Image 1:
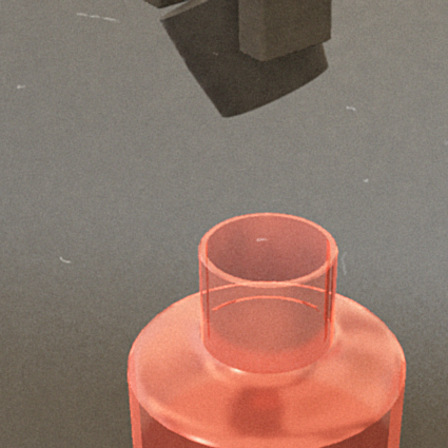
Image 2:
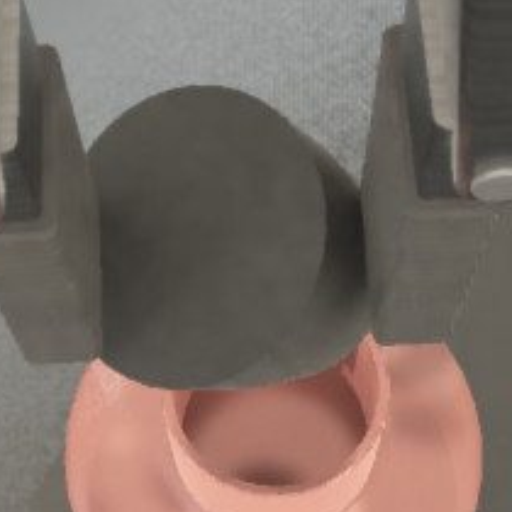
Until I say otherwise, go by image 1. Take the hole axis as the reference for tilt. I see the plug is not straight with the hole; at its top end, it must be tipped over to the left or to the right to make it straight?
It must be tipped to the right.
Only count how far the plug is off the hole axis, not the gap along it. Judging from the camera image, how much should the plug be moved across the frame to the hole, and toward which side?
1.1 mm toward the left
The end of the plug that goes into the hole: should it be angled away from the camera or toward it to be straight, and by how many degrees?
Away from the camera, 15°
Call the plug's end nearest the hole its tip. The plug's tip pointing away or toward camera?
toward
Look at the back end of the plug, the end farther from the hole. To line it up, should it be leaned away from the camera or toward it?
Toward it
